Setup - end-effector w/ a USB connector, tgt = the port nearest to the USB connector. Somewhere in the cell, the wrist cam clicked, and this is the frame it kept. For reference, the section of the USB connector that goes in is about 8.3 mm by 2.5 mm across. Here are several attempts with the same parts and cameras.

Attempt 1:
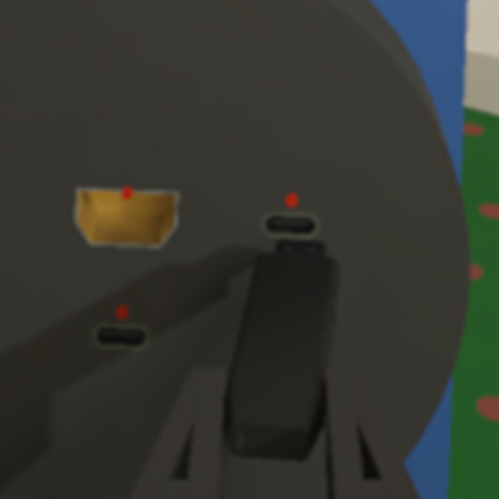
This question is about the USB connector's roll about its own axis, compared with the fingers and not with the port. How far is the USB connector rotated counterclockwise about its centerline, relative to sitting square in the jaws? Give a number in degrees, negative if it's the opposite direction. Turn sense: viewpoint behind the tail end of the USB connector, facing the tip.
0
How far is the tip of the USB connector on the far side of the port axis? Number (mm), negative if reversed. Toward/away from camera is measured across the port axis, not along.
-1.0
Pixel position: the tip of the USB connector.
[301, 246]

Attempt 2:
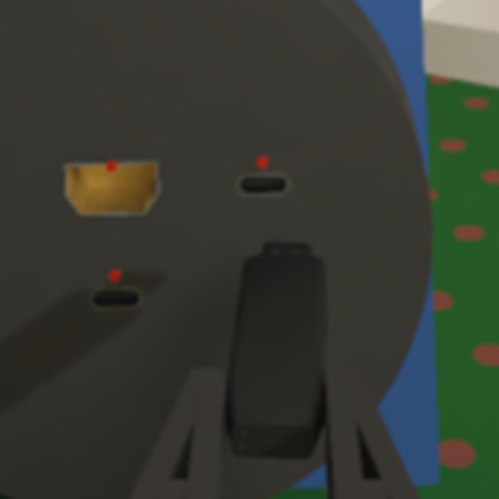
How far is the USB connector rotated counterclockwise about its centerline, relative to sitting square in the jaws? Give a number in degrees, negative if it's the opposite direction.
0
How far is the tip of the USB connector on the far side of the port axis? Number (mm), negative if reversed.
-2.3
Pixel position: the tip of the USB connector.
[287, 249]
